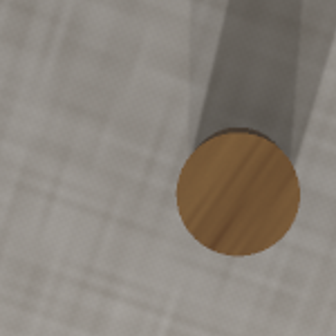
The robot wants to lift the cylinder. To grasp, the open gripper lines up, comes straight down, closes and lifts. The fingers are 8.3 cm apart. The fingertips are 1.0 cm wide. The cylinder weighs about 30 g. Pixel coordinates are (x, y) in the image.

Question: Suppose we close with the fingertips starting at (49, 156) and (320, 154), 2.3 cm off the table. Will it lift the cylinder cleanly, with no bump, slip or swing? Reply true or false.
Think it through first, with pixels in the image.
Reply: Way in: clear.
The fingers overlap it by 3.3 cm from their tips.
Width at the pads: 3.0 cm
Once gripped, the pads press on it about 10° from head-on.
Weight: about 30 g
Center of mass: (238, 185), 0.9 cm horizontally from the middle of where it's gripped
The pads can hold that.
Answer: true
